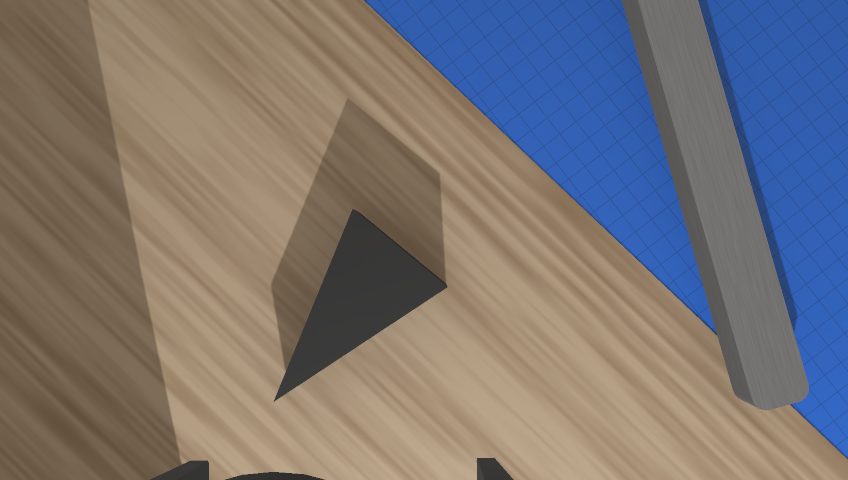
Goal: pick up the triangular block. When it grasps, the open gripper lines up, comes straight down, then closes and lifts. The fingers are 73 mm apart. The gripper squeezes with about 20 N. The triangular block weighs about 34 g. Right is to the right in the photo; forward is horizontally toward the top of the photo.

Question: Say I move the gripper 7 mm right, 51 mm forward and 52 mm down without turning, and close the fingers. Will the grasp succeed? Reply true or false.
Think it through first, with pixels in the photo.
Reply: Open fingertips: (286, 278) and (484, 276)
Their height above the table: 25 mm
Way in: clear.
Between the pads: nothing. They close 3 mm short of it.
Answer: false
